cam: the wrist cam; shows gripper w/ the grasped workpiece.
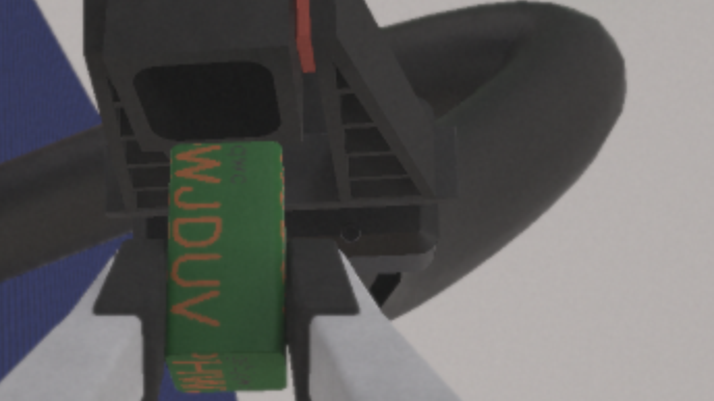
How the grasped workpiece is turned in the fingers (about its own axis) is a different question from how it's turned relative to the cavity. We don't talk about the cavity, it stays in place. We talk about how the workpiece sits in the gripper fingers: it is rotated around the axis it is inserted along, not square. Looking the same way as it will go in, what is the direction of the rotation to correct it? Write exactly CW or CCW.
CW

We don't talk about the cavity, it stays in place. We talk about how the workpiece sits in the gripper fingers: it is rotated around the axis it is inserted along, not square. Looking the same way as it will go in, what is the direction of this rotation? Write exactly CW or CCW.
CCW

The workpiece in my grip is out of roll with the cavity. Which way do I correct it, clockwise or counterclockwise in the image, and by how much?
Counterclockwise, by 3.6°.

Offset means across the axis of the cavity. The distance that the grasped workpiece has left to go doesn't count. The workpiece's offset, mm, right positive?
3 mm

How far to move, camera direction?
3 mm away from the camera.

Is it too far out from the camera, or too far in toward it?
Too far in toward the camera, 3 mm.
